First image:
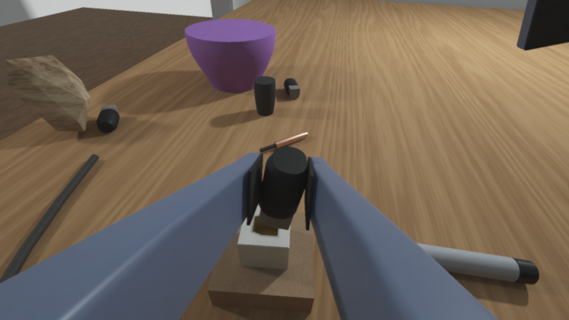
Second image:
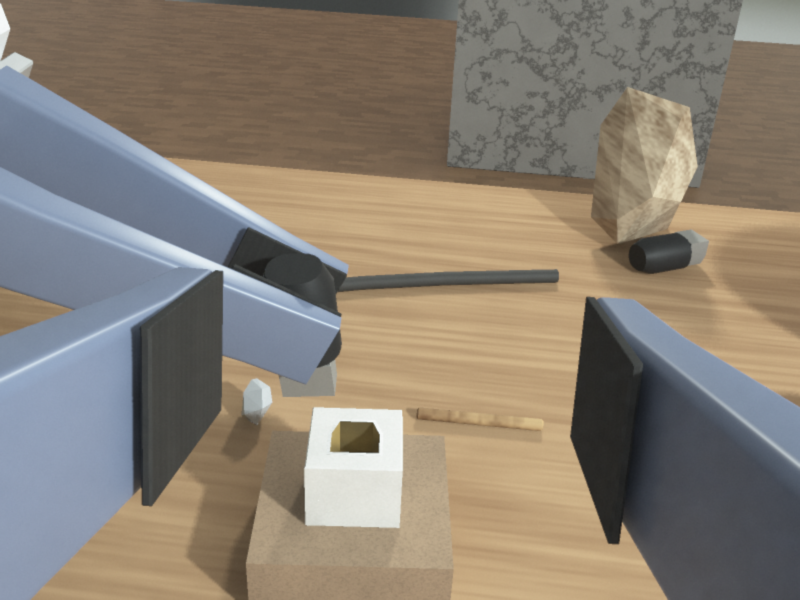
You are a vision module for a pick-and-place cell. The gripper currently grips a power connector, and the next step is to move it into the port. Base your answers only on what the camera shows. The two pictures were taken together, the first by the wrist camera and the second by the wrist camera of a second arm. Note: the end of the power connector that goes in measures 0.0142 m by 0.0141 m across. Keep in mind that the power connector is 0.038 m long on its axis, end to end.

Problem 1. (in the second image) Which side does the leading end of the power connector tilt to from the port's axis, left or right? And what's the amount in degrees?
6 degrees right
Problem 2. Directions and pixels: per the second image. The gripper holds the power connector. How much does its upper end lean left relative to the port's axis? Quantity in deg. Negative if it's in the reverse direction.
6
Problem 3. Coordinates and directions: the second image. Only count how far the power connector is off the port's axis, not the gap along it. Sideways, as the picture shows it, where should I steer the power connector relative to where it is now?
Further right
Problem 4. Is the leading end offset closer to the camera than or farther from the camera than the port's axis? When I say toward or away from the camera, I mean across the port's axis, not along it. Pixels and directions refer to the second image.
Closer
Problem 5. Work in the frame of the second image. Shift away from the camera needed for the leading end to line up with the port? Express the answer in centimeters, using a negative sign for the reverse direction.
0.51
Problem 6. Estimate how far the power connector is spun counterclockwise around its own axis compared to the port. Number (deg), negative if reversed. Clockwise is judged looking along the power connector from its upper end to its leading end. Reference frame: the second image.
-1
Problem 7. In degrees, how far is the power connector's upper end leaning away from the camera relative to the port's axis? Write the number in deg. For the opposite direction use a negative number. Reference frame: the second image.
-9
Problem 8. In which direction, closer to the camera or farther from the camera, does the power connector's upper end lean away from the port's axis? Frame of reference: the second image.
Closer
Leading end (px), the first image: [274, 214]
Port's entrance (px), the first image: [266, 224]
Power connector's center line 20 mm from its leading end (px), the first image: [281, 189]
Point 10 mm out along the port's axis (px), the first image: [265, 213]
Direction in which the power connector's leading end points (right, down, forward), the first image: [-0.18, 0.69, 0.70]
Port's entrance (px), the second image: [355, 436]
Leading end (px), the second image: [311, 378]
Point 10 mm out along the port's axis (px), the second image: [356, 410]
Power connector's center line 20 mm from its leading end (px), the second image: [302, 323]
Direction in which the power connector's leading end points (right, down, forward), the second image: [0.05, 0.77, 0.63]
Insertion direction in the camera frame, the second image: [-0.04, 0.86, 0.51]
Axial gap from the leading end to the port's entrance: 2.49 cm
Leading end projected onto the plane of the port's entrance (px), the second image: [312, 448]
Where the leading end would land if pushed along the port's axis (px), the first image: [274, 244]
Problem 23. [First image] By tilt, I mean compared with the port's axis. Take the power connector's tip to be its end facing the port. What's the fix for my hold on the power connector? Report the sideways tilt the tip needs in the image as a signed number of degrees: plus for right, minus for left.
8°
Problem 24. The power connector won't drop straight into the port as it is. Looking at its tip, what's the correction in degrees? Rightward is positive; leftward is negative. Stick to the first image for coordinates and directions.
+8°
